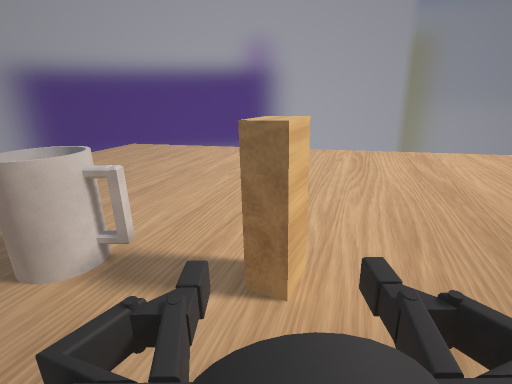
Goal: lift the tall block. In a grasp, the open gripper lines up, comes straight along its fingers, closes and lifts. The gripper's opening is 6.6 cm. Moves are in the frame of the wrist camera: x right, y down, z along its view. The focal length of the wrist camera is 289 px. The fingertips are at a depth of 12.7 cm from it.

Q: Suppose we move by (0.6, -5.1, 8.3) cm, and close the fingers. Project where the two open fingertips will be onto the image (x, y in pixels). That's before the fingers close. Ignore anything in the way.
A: (236, 173) and (326, 171)

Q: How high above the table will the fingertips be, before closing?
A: 8.5 cm

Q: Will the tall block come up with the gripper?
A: Yes.

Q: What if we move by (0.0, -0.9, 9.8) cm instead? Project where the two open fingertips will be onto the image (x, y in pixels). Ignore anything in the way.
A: (229, 228) and (314, 227)

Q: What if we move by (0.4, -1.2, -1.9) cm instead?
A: (211, 258) and (388, 255)

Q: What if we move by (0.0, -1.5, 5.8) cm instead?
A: (224, 226) and (327, 224)

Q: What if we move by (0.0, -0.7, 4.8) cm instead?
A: (222, 241) and (331, 239)

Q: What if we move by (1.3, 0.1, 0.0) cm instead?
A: (240, 279) and (390, 276)

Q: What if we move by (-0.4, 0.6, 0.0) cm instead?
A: (200, 290) and (350, 287)

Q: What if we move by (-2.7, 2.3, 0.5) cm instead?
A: (152, 322) and (295, 320)
